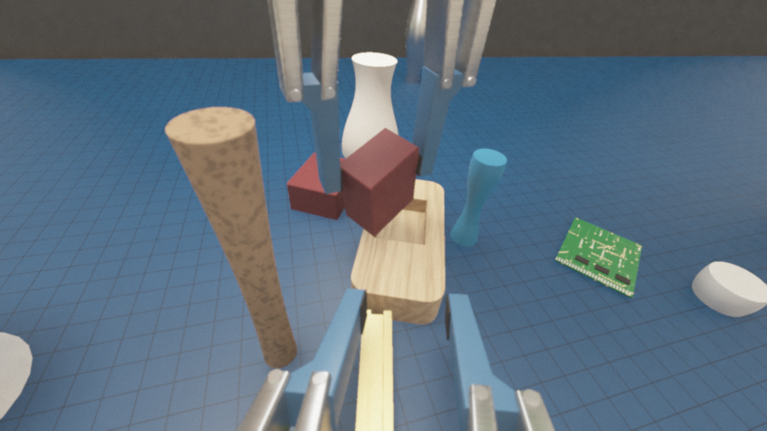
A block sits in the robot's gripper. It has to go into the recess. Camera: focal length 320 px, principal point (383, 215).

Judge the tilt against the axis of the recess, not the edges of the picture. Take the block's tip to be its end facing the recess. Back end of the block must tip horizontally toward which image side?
Right

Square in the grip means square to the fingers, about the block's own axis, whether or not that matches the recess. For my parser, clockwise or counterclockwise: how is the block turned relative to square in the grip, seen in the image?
counterclockwise

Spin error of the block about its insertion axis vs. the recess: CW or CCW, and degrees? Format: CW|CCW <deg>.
CW 33.6

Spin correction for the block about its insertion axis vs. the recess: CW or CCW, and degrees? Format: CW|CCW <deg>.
CCW 33.6

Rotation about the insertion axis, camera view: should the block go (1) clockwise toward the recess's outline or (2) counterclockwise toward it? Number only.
2

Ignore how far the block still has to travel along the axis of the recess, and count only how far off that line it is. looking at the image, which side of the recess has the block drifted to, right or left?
left

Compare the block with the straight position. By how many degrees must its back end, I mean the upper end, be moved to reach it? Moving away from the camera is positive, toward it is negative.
+16.5°

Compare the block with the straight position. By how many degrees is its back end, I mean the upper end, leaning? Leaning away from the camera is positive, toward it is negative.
-16.5°
